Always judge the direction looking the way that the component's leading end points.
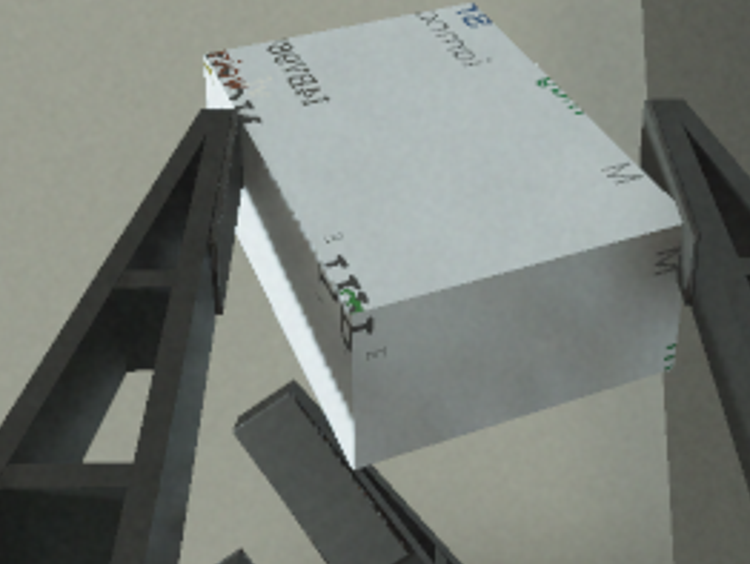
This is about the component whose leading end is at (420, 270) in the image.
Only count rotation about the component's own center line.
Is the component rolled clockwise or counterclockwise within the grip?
Counterclockwise
